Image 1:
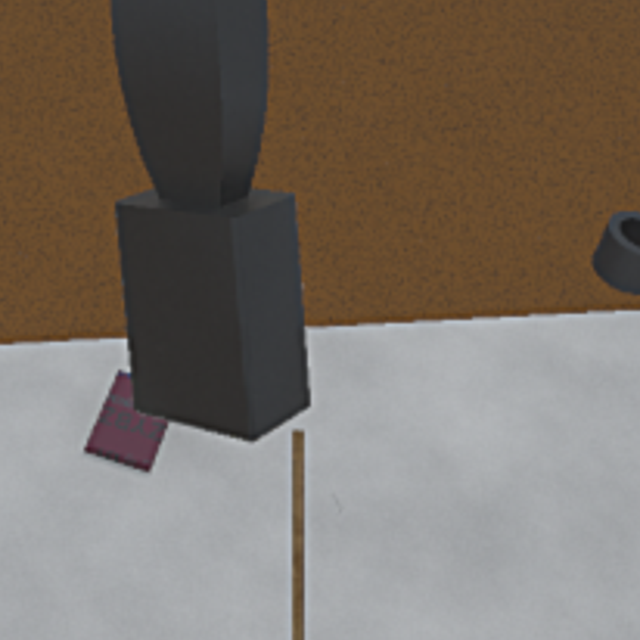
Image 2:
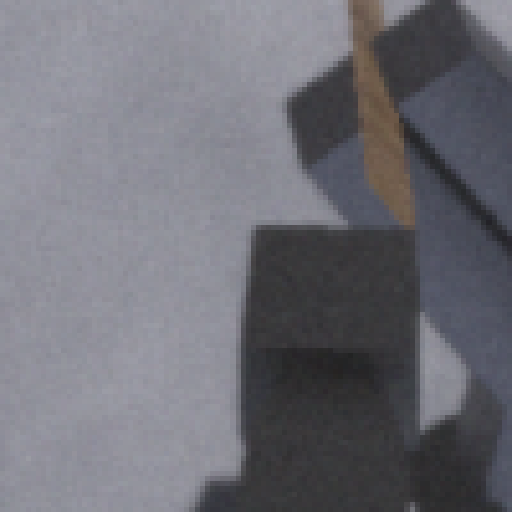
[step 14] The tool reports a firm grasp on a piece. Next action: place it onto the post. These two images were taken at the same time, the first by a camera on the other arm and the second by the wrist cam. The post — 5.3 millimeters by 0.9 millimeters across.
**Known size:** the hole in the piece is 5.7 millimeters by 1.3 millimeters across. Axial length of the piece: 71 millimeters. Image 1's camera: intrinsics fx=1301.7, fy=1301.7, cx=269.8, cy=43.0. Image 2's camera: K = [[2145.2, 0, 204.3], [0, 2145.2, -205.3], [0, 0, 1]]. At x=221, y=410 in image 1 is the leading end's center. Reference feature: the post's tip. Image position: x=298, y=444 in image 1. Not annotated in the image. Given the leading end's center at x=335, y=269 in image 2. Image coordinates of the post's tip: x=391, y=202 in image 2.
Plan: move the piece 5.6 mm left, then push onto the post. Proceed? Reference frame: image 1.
Not yet. That move goes the wrong way. Swing the piece's tail end 4° right, pivoting on its leading end. Turn it 54° clockwise, as seen from its tail end. Shift the piece 5.6 mm right. Then push it straight on.
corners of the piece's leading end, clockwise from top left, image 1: x=130, y=413, x=194, y=380, x=314, y=407, x=253, y=445
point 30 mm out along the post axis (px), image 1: x=298, y=38
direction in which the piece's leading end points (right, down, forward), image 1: [0.08, 0.99, 0.12]
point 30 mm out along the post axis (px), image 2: x=420, y=429
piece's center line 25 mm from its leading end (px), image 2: x=325, y=486
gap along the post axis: 2.8 mm
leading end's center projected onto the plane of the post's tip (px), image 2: x=333, y=251
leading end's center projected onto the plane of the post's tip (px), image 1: x=222, y=447

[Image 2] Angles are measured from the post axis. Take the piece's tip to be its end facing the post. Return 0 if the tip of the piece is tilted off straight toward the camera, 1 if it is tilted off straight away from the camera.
0
